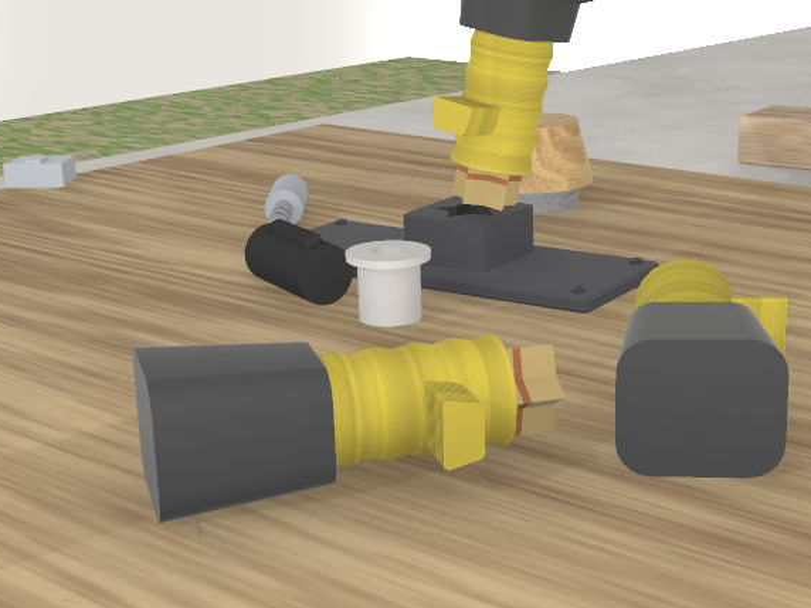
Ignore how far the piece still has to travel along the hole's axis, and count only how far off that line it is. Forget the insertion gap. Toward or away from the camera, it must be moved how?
Away from the camera
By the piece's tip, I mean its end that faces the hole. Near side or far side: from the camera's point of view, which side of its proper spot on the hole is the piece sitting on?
Near side
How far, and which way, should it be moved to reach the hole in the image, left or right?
4.3 mm left
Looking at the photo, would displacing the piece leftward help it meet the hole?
Yes
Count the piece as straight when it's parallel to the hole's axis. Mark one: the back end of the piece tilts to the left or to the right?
right
